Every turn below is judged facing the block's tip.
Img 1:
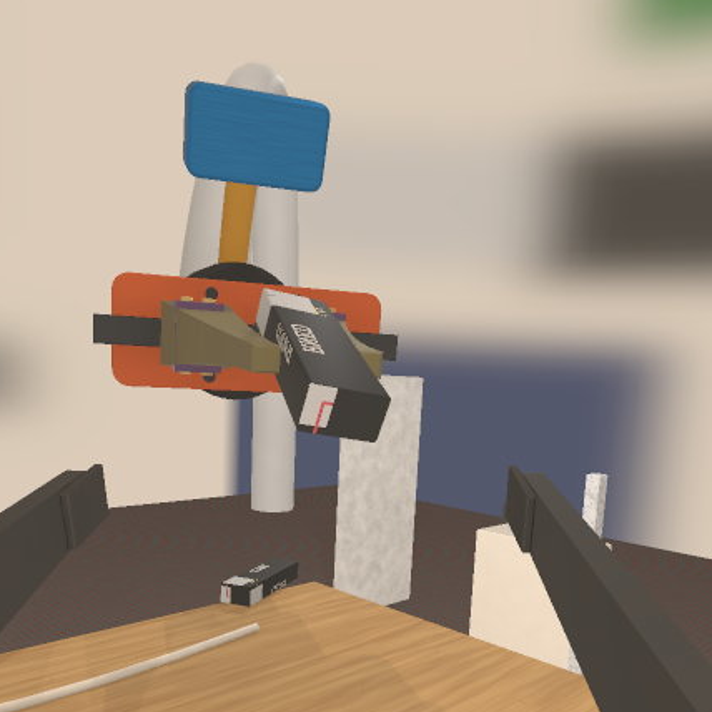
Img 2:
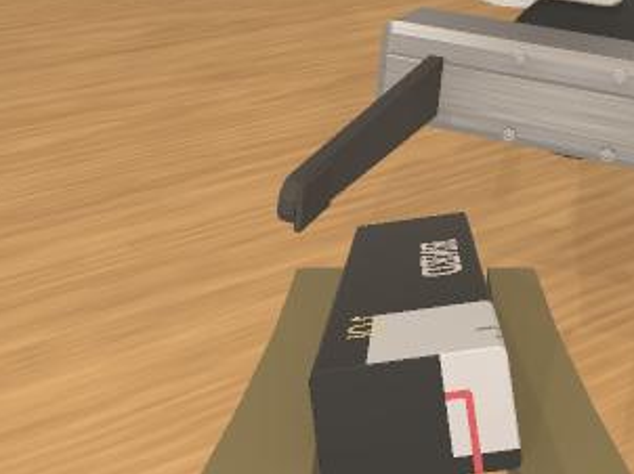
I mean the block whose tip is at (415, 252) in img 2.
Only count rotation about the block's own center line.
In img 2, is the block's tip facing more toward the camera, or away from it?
away

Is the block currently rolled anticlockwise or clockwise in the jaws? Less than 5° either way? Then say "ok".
clockwise

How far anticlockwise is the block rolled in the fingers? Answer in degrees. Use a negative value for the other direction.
-8
